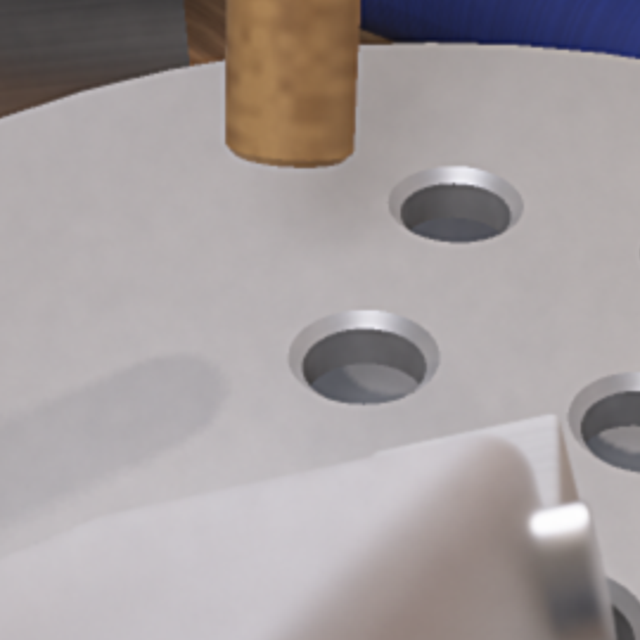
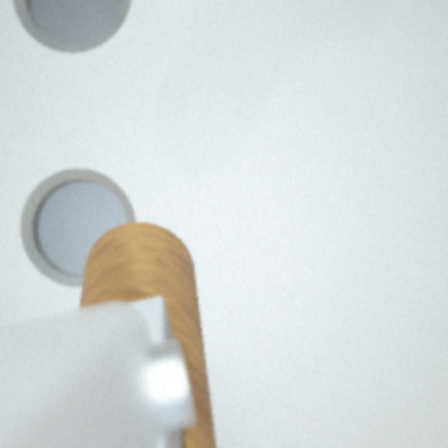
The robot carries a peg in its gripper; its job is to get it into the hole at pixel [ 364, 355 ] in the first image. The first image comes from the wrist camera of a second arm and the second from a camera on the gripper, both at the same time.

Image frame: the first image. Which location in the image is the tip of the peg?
(289, 155)
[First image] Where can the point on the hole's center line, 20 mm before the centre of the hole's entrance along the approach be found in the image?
(361, 229)
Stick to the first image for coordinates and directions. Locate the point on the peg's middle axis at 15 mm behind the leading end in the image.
(292, 33)
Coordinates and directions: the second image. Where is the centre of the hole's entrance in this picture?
(78, 228)
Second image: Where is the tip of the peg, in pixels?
(139, 272)
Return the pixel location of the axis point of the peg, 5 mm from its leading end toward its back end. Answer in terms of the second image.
(139, 285)
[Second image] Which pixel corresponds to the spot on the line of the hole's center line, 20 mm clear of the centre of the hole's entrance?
(60, 226)
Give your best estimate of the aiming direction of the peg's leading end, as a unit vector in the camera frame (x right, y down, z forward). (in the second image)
[0.00, -0.50, 0.87]
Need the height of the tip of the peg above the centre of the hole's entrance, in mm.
23.8 mm
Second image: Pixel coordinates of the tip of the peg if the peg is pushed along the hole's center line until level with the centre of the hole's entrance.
(150, 268)
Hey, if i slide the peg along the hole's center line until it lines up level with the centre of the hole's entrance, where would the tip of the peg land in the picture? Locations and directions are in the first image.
(298, 307)
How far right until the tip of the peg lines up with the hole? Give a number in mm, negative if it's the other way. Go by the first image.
+8.7
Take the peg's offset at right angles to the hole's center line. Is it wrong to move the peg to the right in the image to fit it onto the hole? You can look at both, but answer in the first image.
No
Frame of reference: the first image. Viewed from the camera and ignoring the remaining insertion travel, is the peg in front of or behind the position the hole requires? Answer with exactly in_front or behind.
behind
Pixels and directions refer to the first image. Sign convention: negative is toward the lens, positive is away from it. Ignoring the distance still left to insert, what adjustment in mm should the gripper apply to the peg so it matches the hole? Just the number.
-11.2
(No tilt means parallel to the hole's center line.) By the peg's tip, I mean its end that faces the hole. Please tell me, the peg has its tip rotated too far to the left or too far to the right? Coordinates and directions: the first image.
Too far to the left.
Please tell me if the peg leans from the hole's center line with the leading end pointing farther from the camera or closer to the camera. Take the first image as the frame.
closer
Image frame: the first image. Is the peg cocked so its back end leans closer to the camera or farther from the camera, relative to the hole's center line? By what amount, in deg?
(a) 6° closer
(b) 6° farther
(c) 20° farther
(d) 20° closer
c
